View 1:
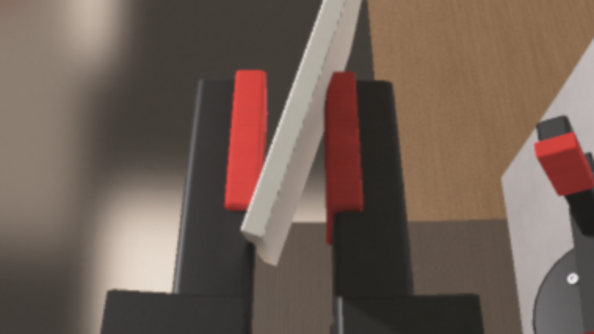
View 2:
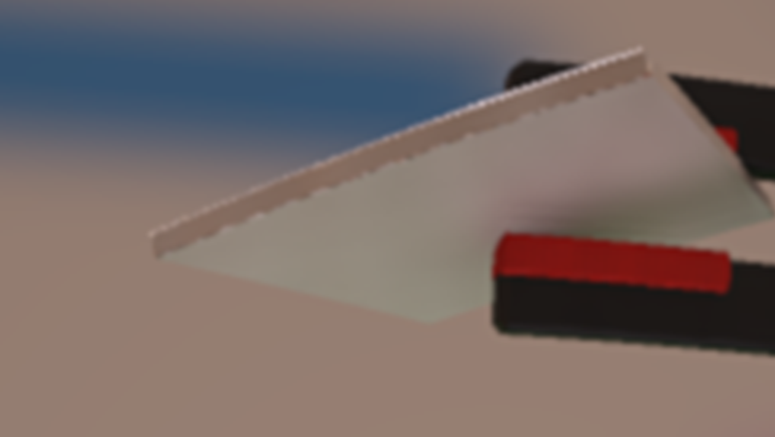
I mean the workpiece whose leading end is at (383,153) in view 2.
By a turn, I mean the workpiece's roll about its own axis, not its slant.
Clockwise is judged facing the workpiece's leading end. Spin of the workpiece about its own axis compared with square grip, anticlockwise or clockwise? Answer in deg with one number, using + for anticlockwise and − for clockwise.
18

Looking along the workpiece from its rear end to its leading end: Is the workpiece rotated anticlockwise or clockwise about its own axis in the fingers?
Clockwise

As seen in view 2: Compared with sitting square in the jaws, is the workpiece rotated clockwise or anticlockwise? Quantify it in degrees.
Anticlockwise, 18°

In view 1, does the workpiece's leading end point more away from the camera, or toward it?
Away
